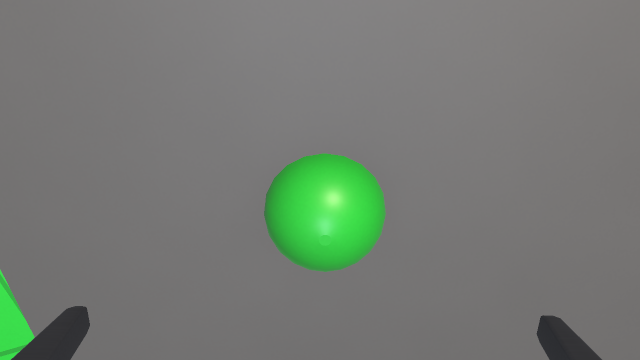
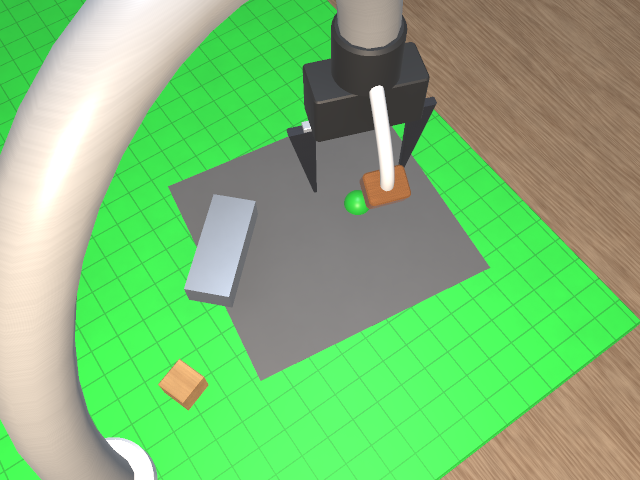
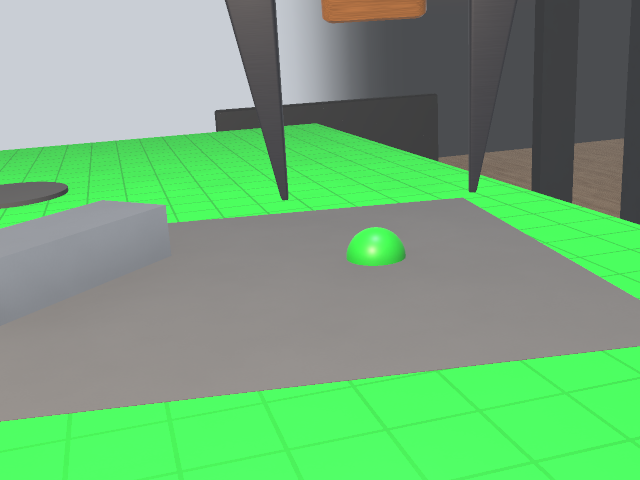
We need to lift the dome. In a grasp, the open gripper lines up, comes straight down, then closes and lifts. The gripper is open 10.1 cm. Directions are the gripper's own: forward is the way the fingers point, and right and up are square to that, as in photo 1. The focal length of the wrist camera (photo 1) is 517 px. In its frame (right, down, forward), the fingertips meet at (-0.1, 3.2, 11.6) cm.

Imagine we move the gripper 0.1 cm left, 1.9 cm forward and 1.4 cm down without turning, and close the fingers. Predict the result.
The fingers miss it, and close on air.

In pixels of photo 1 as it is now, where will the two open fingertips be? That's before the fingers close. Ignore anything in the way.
(122, 313) and (498, 321)

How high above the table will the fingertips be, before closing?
1.3 cm
